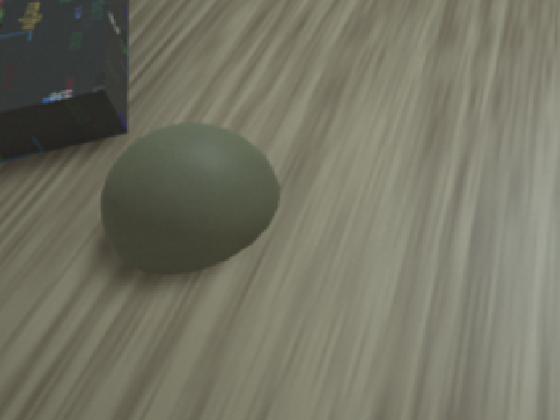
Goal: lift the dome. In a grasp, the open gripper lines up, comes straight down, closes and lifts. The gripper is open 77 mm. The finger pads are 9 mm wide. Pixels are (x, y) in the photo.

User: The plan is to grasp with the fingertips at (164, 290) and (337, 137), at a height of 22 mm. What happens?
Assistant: The fingers miss it, and close on air.
